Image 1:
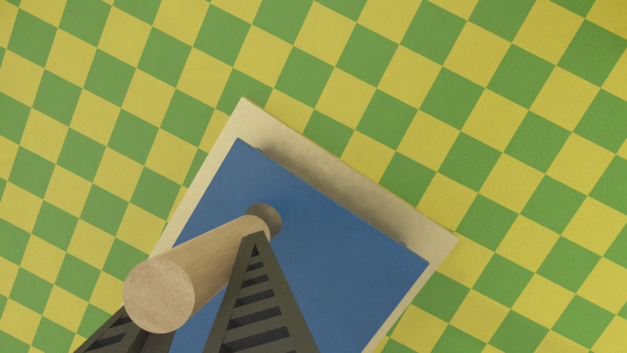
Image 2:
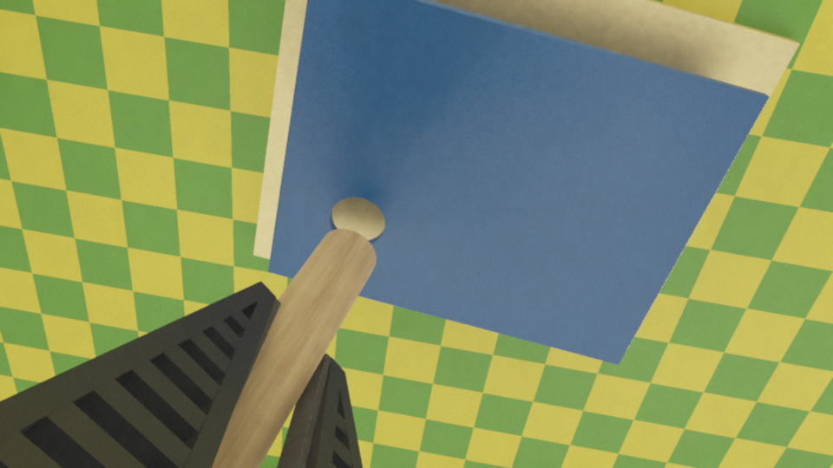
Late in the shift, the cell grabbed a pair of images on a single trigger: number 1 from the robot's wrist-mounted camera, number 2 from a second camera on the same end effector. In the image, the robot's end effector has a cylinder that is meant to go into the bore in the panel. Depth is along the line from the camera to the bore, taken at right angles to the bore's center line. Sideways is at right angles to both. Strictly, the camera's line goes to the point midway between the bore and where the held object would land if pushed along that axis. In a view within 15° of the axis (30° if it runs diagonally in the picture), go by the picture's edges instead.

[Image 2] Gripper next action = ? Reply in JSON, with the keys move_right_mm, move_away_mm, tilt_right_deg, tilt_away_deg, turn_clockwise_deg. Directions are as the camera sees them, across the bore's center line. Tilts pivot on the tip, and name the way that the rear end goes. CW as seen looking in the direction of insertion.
{"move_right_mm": -0.7, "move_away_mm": -0.5, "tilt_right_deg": 8, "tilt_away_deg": -6, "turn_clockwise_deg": 0}
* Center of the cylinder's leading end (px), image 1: (249, 236)
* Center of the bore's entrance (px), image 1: (261, 222)
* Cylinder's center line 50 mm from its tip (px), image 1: (176, 284)
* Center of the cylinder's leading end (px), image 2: (348, 253)
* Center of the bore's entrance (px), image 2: (357, 222)
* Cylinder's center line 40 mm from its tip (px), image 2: (251, 401)
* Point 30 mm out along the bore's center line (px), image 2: (324, 305)
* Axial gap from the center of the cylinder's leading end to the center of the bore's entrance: 12 mm
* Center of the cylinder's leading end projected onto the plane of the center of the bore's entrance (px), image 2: (359, 225)
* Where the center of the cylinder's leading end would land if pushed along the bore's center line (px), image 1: (259, 223)
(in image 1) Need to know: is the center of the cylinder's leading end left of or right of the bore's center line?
Left
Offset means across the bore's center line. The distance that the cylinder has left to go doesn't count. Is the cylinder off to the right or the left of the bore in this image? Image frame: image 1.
The left
